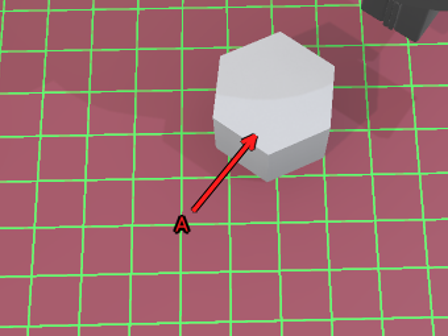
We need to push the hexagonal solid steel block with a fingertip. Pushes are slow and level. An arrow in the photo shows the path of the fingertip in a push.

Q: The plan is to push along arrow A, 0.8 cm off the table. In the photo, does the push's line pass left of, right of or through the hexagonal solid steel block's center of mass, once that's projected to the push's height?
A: Through it

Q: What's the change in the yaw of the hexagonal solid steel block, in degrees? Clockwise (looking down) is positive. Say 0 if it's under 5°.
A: 0
